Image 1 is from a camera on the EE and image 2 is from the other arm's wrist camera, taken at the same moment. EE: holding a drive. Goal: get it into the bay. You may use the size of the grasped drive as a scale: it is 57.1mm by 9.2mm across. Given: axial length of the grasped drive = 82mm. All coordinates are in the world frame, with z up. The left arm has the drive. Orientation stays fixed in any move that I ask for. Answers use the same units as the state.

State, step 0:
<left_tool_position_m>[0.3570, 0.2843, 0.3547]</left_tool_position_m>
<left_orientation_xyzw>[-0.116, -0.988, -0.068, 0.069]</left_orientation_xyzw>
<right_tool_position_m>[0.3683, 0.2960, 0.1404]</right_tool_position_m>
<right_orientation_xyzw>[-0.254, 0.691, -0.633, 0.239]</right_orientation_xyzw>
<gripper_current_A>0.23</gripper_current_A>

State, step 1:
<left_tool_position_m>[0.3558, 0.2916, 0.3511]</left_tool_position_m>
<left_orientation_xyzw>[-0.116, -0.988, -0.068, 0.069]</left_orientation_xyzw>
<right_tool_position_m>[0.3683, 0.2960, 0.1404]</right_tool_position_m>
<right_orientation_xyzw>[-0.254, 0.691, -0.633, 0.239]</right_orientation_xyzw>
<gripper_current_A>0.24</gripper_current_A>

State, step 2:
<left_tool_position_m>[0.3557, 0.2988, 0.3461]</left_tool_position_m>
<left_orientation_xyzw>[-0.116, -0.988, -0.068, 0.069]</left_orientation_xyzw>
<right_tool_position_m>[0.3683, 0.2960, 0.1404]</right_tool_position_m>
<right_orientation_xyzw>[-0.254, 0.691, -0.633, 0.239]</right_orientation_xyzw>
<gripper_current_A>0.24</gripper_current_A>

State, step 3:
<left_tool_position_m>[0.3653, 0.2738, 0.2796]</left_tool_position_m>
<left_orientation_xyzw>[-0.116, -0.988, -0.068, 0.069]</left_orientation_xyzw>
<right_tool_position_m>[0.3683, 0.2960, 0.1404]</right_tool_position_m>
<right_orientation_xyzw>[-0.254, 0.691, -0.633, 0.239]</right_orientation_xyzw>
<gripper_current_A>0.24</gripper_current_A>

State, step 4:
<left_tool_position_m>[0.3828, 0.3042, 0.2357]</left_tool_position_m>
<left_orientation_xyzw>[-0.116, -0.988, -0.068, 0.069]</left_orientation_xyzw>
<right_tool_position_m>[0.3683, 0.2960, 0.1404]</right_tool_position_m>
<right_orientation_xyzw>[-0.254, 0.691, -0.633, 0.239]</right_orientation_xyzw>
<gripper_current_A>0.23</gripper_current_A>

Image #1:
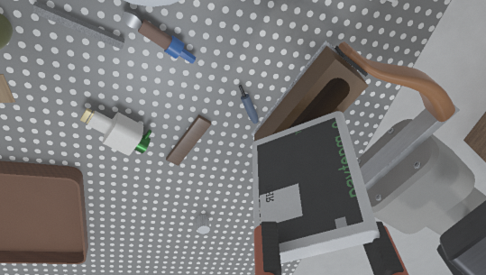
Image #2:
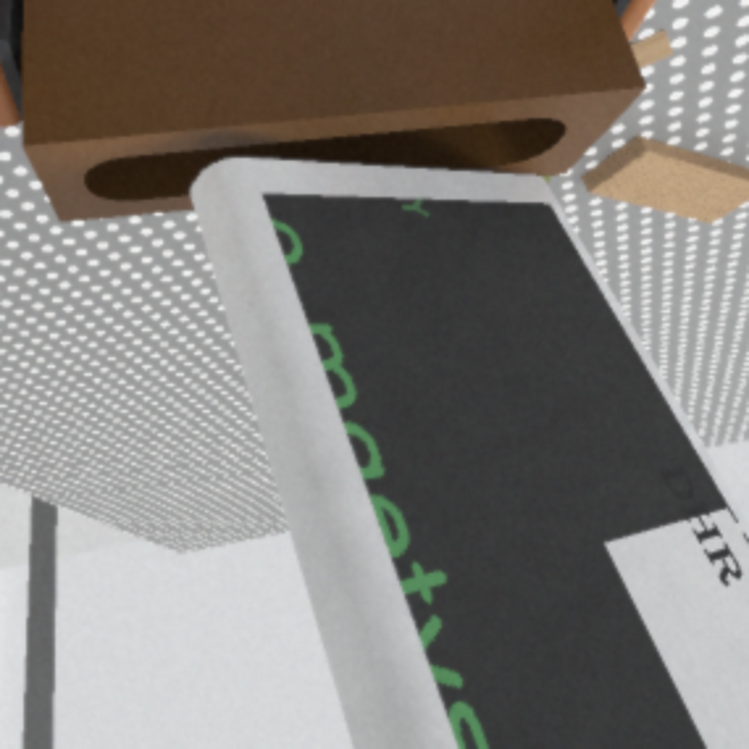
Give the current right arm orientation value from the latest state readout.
[-0.254, 0.691, -0.633, 0.239]
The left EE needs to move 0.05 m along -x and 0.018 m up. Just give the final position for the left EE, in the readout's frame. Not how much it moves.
[0.3328, 0.3042, 0.2537]
